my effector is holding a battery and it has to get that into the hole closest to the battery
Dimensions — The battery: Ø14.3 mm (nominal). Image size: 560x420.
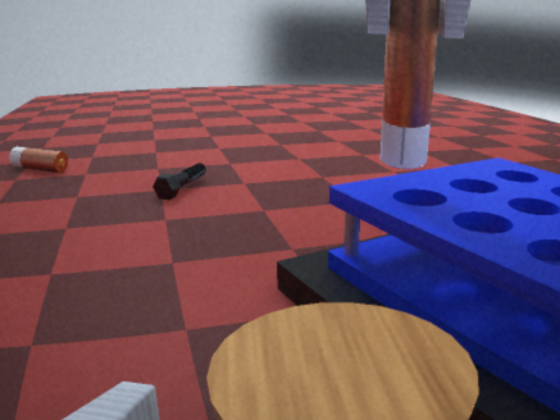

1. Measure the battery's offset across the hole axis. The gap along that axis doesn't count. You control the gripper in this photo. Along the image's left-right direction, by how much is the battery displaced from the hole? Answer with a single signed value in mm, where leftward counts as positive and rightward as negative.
+6 mm
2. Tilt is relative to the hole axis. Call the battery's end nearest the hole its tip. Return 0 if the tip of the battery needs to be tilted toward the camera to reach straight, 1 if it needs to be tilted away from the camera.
0
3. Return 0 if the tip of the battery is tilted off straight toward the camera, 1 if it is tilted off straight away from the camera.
1
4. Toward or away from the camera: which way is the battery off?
Away from the camera
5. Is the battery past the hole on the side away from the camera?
Yes
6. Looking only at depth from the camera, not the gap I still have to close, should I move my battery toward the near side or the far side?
Toward the near side.
